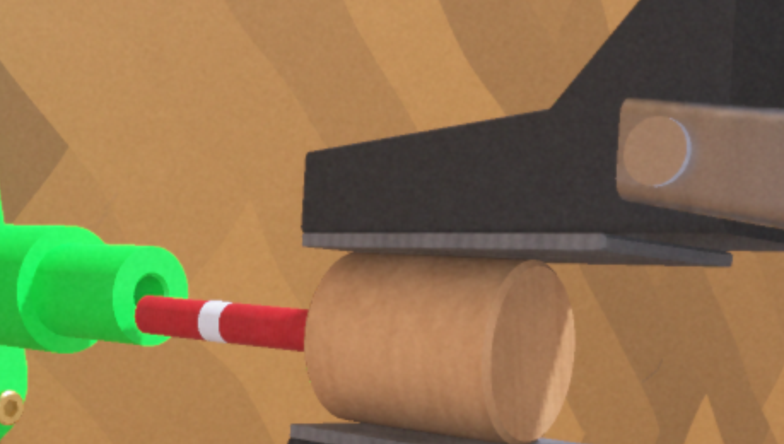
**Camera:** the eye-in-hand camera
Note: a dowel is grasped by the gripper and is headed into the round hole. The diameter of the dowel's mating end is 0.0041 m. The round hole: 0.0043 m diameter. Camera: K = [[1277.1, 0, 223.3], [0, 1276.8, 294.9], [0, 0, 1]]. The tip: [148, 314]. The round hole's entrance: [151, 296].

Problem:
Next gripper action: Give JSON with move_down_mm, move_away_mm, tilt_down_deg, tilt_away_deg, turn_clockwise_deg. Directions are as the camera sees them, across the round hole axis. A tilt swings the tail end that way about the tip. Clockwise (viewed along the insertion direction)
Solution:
{"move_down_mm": -2.0, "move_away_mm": 1.7, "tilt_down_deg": 0, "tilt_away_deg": -5, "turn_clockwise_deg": 0}
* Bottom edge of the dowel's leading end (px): [146, 333]
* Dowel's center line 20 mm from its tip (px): [297, 329]
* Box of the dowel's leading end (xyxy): [134, 295, 161, 333]
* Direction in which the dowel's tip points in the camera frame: [-0.75, -0.06, 0.66]
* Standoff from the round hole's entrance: 2 mm
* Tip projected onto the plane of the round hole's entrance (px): [137, 313]
